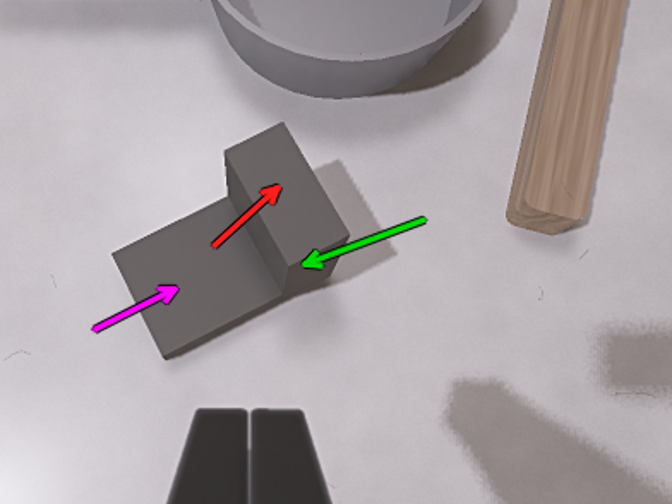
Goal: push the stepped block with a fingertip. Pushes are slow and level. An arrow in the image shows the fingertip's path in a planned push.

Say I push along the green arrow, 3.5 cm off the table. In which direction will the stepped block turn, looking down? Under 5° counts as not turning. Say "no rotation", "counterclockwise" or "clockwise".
clockwise

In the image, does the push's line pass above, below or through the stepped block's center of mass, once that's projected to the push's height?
Below it

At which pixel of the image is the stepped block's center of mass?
(251, 240)
